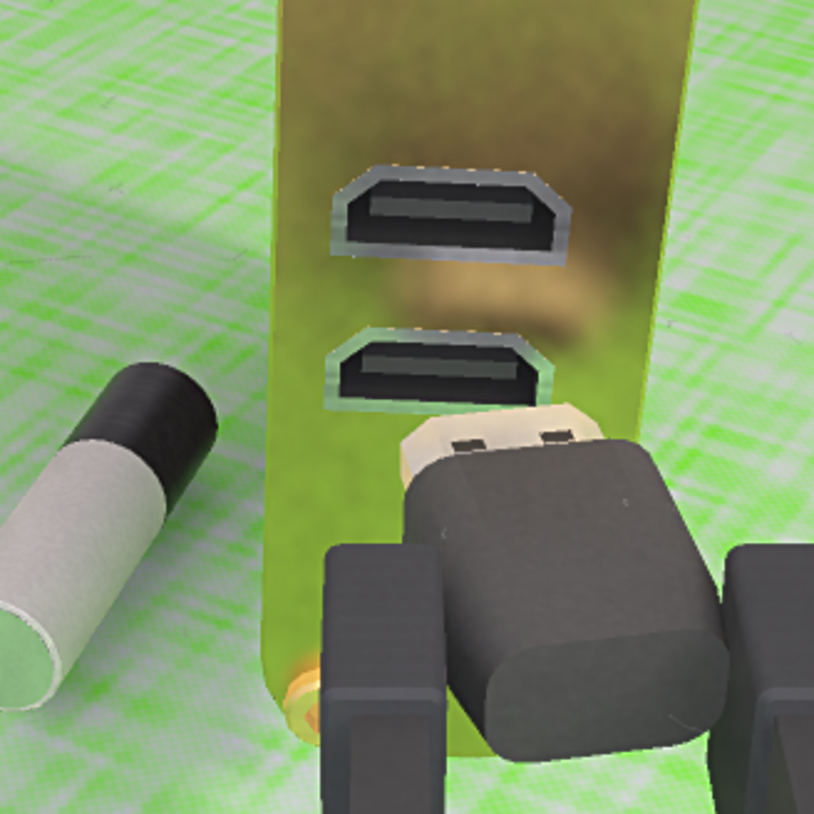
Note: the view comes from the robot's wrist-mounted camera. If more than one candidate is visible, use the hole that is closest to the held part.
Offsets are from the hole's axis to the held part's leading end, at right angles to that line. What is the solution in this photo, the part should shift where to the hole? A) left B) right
A

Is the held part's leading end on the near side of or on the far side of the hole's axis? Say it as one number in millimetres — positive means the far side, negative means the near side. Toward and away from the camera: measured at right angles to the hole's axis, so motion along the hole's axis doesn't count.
+0.8

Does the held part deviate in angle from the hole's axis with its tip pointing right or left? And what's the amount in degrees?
10.8° left

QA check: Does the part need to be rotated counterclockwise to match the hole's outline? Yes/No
No

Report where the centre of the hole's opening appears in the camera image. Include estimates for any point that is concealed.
(439, 372)

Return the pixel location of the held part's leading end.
(498, 435)

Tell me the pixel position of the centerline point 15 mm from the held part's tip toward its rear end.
(549, 558)

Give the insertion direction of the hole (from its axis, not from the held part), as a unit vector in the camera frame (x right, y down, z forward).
[0.00, -0.62, 0.79]

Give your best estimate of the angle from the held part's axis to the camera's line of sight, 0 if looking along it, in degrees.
35.0

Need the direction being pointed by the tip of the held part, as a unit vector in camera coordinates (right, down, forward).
[-0.19, -0.61, 0.77]

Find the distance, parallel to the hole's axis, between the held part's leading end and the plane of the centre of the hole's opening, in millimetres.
7.6 mm

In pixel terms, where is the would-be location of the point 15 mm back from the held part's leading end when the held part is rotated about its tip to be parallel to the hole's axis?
(506, 558)

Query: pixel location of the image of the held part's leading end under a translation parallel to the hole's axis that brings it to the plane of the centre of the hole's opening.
(494, 379)

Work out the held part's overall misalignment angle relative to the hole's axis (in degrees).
10.8
